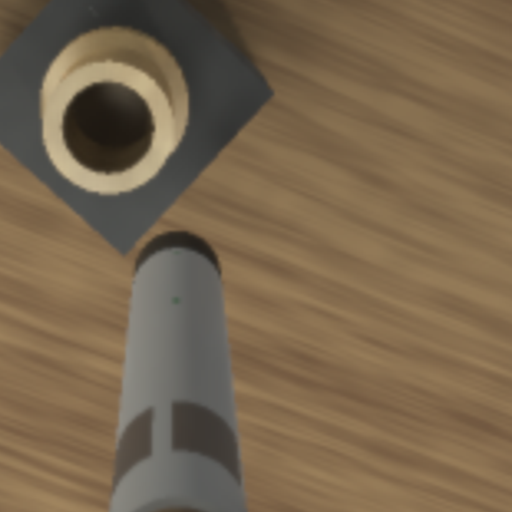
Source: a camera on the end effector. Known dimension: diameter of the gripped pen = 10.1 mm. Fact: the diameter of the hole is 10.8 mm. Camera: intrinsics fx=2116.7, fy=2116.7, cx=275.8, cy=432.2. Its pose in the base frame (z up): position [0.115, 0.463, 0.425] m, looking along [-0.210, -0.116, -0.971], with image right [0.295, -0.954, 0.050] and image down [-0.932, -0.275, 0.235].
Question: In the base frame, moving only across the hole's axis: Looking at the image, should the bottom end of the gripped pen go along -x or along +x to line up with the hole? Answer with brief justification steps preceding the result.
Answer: Move right ≈ -7.8 mm, along [0.29, -0.96, 0.00]
Move down in the image ≈ -16.5 mm, along [-0.96, -0.29, 0.00]
x: -7.8 × 0.29 + -16.5 × -0.96 = 13.6 mm
=> +x
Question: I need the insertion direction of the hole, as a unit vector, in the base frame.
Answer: [0.00, 0.00, -1.00]
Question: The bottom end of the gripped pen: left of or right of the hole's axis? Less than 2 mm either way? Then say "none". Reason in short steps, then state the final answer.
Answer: Leading end at (177, 272), hole at (108, 127)
Gap along the axis ≈ 2.5 mm
Pushed straight in, it lands at (177, 268)
Its miss has a component of 67.0 px right
Scale that way ≈ 8.56 px/mm
Offset = 67.0 / 8.56 = 7.8 mm
=> Right
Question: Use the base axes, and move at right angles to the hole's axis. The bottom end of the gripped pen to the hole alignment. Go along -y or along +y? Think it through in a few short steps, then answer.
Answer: Move right ≈ -7.8 mm, along [0.29, -0.96, 0.00]
Move down in the image ≈ -16.5 mm, along [-0.96, -0.29, 0.00]
y: -7.8 × -0.96 + -16.5 × -0.29 = 12.3 mm
=> +y
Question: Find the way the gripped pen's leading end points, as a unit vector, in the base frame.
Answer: [0.03, 0.00, -1.00]
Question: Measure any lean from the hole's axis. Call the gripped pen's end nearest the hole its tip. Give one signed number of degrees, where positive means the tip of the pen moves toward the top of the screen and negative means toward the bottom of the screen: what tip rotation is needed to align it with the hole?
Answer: -2
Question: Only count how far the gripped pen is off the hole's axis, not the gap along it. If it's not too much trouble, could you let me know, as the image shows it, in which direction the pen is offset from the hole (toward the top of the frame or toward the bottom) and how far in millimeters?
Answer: Toward the bottom of the frame, 16.5 mm
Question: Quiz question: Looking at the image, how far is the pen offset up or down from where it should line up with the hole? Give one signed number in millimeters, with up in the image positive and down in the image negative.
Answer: -16.5 mm
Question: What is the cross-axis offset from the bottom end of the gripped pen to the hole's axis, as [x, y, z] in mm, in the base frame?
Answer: [13.5, 12.3, 0.0]
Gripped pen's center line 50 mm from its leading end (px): (177, 371)
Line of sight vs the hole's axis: 6°
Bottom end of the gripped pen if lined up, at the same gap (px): (107, 130)
